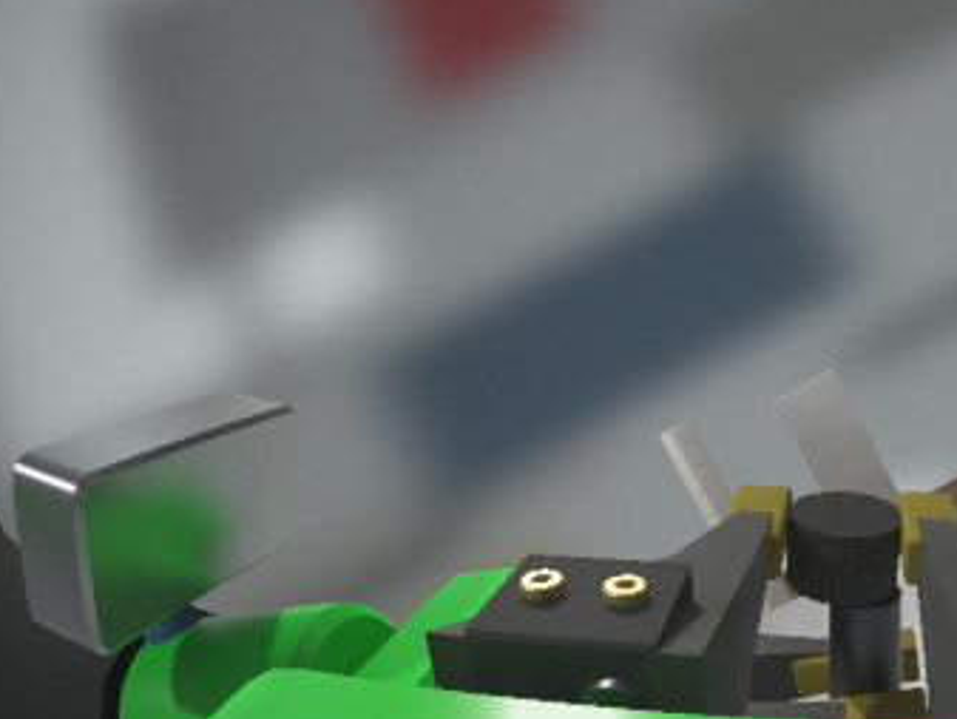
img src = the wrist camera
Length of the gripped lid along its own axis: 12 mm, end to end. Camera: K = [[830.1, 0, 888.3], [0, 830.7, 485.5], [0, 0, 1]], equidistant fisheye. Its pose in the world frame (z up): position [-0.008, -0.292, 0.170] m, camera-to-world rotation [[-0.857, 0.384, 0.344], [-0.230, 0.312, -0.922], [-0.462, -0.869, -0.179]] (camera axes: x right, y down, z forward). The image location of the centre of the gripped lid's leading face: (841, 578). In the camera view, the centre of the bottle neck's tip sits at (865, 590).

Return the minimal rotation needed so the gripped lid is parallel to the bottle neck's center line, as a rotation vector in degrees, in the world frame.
[1, 5, 1]
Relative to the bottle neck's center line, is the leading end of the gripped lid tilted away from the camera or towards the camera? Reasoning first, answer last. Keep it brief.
If it were straight, the gripped lid would be seen about 65° from end-on
It's seen about 62° from end-on
Its back end leans 65 - 62 = 3° towards the camera, so its leading end points away from the camera
Answer: Away
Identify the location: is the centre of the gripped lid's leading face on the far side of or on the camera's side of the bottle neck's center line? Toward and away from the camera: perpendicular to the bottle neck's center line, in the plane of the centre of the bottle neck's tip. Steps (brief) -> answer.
Leading end at (841, 578), bottle neck at (865, 590)
Gap along the axis ≈ 1.0 mm
Pushed straight on, it lands at (841, 584)
Its miss has a component of 6.7 px away from the camera
Scale that way ≈ 2.7 px/mm
Offset = 6.7 / 2.7 = 2.5 mm
Answer: Far side
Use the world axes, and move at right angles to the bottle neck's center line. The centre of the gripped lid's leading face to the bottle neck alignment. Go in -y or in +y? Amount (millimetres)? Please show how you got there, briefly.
Move right ≈ 3.9 mm, along [-0.84, -0.27, -0.47]
Move away from the camera ≈ -2.5 mm, along [0.24, -0.96, 0.13]
y: 3.9 × -0.27 + -2.5 × -0.96 = 1.3 mm
Answer: 1.3 mm +y
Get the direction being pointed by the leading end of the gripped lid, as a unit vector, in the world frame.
[0.56, -0.03, -0.83]
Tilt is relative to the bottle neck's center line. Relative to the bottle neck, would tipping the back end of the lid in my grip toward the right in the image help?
No
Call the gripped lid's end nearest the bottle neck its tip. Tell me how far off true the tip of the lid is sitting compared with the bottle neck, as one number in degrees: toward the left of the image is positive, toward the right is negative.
4°
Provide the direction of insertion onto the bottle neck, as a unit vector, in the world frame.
[0.48, 0.00, -0.88]
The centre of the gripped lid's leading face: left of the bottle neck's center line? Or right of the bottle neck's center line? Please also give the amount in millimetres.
3.9 mm left
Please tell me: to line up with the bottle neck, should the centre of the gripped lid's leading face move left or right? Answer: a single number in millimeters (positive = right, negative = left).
3.9
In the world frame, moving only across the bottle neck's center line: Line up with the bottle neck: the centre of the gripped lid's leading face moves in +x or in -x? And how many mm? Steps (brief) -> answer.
Move right ≈ 3.9 mm, along [-0.84, -0.27, -0.47]
Move away from the camera ≈ -2.5 mm, along [0.24, -0.96, 0.13]
x: 3.9 × -0.84 + -2.5 × 0.24 = -3.9 mm
Answer: 3.9 mm -x
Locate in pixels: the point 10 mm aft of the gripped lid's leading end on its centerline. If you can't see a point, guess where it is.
(845, 522)
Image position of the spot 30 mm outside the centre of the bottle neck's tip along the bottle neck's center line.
(865, 407)
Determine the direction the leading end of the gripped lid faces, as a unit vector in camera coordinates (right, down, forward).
[-0.09, 0.93, 0.36]
